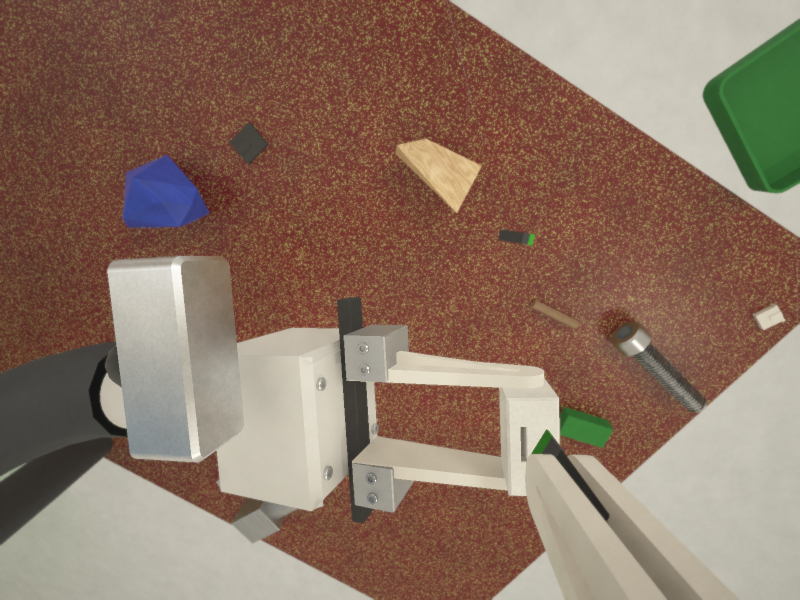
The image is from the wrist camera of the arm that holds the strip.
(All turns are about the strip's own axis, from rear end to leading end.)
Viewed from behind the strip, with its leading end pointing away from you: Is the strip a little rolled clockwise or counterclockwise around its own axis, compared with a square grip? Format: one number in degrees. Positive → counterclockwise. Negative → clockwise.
-26
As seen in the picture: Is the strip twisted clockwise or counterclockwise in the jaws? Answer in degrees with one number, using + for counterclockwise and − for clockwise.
-26
